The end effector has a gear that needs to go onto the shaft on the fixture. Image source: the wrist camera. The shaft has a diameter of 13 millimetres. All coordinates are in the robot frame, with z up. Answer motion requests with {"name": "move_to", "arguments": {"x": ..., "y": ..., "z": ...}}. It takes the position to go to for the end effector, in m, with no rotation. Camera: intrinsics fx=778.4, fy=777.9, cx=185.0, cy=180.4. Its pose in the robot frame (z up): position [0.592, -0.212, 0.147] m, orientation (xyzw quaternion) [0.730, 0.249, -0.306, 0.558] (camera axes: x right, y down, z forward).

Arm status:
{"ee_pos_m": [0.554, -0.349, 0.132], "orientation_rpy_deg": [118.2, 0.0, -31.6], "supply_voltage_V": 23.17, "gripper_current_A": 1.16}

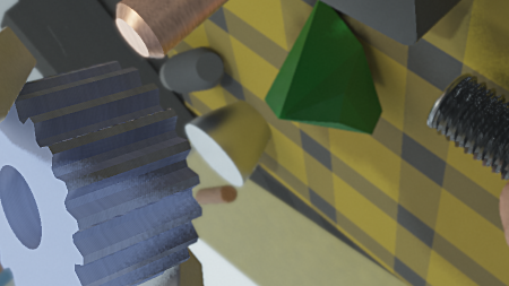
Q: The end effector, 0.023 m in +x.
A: {"name": "move_to", "arguments": {"x": 0.577, "y": -0.349, "z": 0.132}}
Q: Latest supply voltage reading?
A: 23.17 V
